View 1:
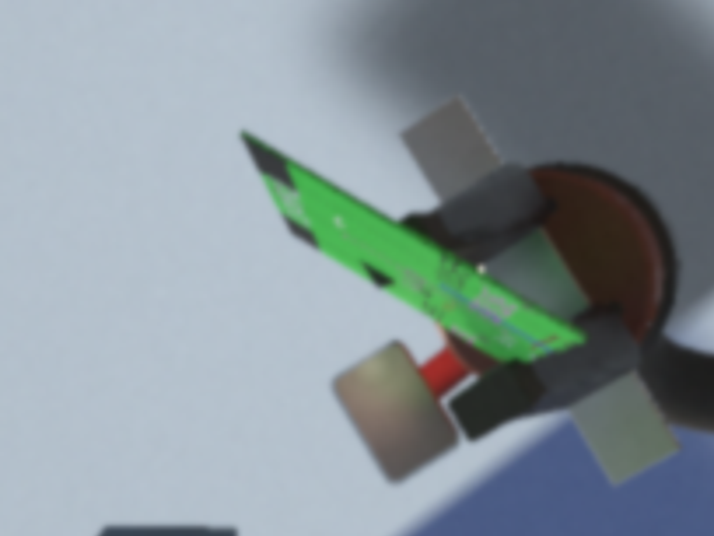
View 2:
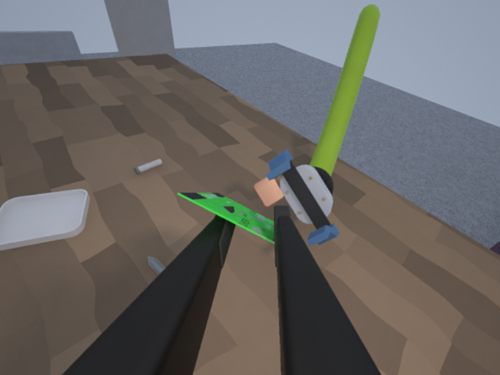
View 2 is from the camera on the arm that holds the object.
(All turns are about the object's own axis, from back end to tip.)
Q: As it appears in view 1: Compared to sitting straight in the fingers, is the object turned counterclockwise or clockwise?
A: Counterclockwise
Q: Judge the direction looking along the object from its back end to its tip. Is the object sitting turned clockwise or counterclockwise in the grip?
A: Clockwise
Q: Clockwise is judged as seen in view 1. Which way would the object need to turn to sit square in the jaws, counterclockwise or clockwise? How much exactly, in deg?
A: Clockwise, 28°
